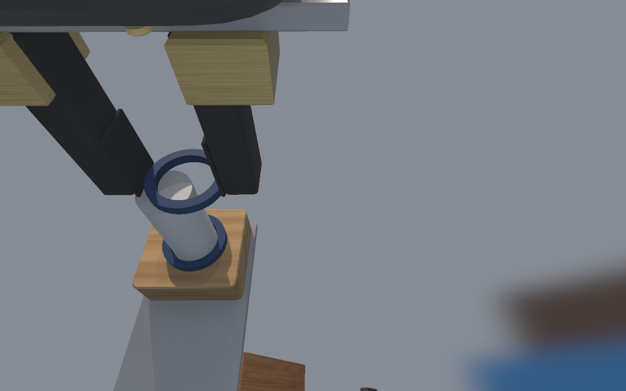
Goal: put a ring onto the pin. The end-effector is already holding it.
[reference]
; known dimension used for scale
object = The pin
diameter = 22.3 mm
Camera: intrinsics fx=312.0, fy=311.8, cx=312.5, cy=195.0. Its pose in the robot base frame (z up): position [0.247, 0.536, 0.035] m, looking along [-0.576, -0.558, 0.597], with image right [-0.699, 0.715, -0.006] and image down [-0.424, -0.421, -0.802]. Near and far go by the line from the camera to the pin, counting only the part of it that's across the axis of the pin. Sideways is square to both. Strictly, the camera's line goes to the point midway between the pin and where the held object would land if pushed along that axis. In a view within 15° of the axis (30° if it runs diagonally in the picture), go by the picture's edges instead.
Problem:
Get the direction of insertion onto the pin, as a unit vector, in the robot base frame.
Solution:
[-0.71, -0.70, 0.00]

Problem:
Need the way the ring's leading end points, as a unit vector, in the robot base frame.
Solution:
[-0.69, -0.72, -0.02]

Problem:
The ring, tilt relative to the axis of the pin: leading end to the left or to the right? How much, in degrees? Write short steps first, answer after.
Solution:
Leading end at (188, 183)
10 mm back along its center line: (181, 166)
If it were straight, that would be at (180, 166)
The difference has a component of 1.0 px to the right
At about 2.73 px/mm, that's 1.0 / 2.73 = 0.4 mm
Its back end leans asin(0.4 / 10) = 2° that way, so its leading end points to the left
Answer: 2 deg left

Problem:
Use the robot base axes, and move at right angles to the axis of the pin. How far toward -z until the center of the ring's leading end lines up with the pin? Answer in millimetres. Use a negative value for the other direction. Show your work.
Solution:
Move to the right ≈ -9.6 mm, along [-0.58, 0.59, 0.57]
Move further from the camera ≈ 2.5 mm, along [0.40, -0.41, 0.82]
z: -9.6 × 0.57 + 2.5 × 0.82 = -3.4 mm
Answer: 3.4
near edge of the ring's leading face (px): (204, 209)
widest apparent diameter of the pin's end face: 59 px
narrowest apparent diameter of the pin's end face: 40 px
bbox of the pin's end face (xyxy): [135, 170, 192, 213]
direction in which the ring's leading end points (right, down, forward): [-0.03, 0.61, 0.79]
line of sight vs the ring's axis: 44 deg

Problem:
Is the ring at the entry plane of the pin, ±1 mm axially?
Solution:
yes
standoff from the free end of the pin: 0.7 mm
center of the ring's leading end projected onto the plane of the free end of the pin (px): (189, 184)
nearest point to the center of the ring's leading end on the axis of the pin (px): (163, 189)
